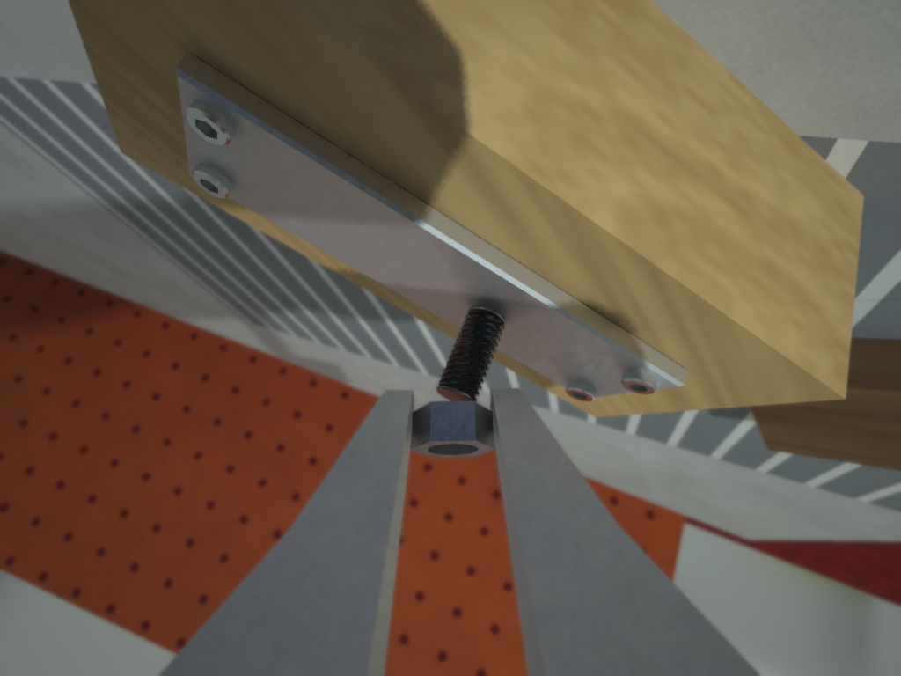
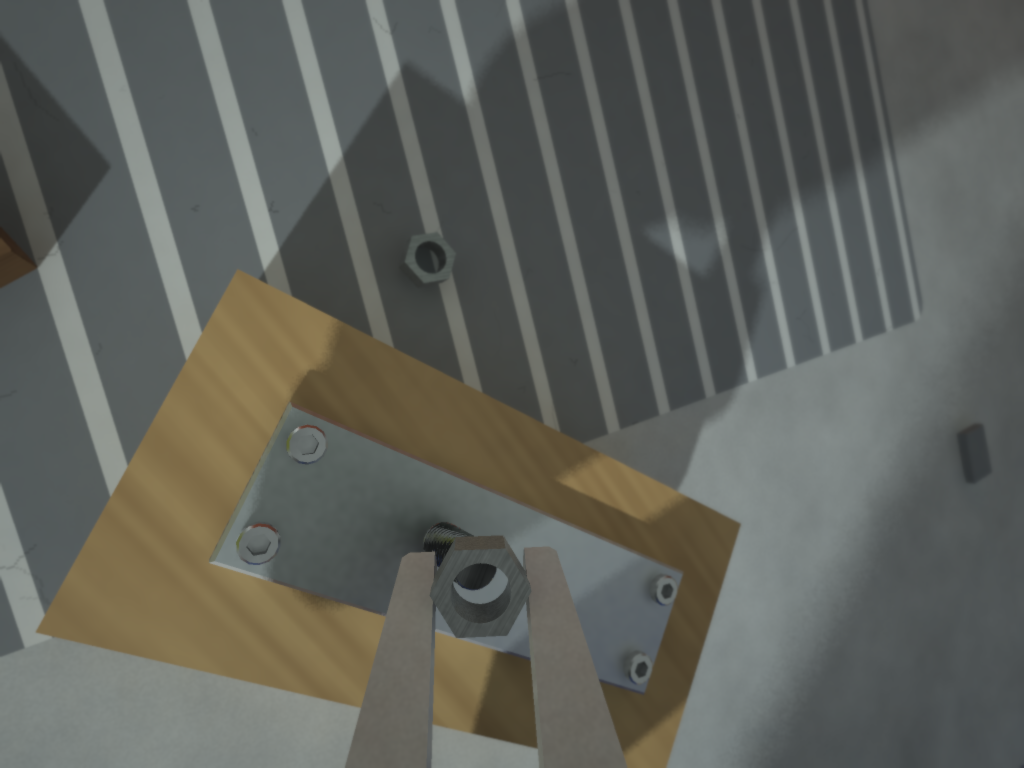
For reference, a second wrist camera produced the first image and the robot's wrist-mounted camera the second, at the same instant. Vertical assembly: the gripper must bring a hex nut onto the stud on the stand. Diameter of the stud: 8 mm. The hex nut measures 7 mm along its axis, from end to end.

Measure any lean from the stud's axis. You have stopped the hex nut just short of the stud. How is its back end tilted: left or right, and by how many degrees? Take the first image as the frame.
Right, 21°

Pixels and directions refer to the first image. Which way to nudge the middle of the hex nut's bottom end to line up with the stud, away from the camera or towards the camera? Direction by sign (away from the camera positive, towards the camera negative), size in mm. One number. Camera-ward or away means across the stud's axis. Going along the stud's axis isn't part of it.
1

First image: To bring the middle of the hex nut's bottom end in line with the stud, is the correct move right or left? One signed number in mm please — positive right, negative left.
0

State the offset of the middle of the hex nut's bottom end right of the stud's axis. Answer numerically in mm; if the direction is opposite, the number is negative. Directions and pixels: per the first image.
0

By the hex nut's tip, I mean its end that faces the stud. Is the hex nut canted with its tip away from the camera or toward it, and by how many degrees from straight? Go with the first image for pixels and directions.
Tip away from the camera, 5°

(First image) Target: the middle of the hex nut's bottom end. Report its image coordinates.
(452, 411)

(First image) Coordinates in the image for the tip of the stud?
(455, 397)

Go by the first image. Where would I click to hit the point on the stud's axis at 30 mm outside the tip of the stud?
(388, 566)

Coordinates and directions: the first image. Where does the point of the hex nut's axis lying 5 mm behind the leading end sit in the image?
(452, 439)

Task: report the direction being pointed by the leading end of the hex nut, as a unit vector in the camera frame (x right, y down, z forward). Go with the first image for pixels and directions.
[-0.01, -0.91, 0.42]

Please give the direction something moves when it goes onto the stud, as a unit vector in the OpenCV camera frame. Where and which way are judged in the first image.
[0.36, -0.86, 0.35]

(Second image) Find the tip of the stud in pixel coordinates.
(476, 566)

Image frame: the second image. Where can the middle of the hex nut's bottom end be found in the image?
(480, 576)

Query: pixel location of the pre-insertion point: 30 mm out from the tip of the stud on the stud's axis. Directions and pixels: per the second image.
(575, 636)

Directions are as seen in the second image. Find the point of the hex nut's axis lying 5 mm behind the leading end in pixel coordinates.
(480, 588)

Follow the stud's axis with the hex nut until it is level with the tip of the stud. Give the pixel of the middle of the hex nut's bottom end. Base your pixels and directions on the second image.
(473, 571)

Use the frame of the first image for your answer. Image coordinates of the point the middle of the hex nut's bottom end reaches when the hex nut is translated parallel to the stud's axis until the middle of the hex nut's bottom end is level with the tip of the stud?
(457, 397)
